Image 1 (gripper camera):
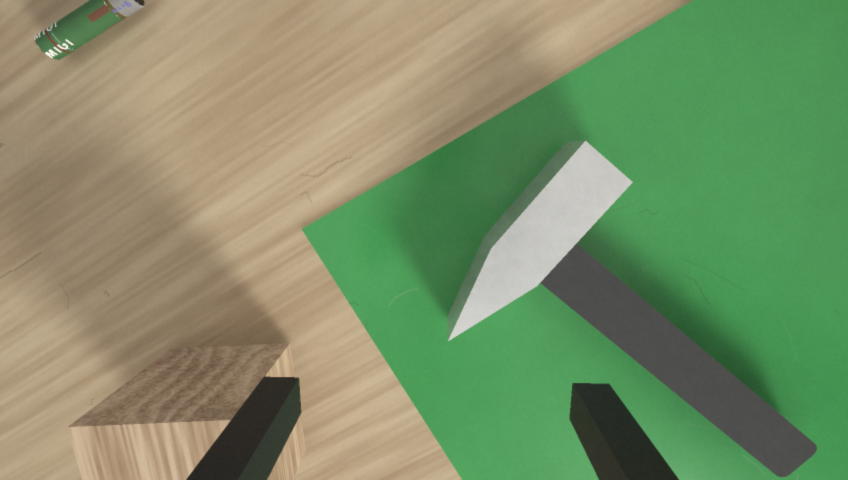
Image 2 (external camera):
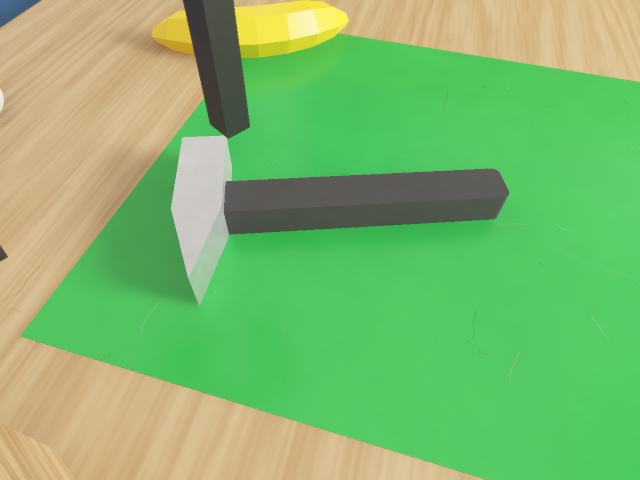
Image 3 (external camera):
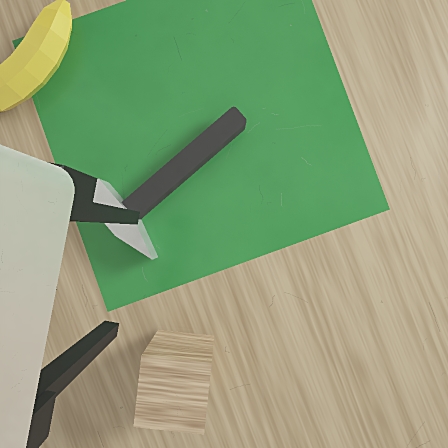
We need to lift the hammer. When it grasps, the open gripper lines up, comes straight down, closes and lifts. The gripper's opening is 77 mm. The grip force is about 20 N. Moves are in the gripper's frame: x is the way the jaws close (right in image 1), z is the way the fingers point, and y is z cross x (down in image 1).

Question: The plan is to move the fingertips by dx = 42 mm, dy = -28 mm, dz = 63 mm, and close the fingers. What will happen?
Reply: It's held firmly, and lifts cleanly.

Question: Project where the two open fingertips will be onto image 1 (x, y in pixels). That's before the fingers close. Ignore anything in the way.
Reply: (445, 248) and (631, 250)

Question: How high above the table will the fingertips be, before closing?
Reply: 14 mm

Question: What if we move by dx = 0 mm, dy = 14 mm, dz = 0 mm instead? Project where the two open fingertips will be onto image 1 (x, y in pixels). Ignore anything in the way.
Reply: (304, 435) and (565, 441)
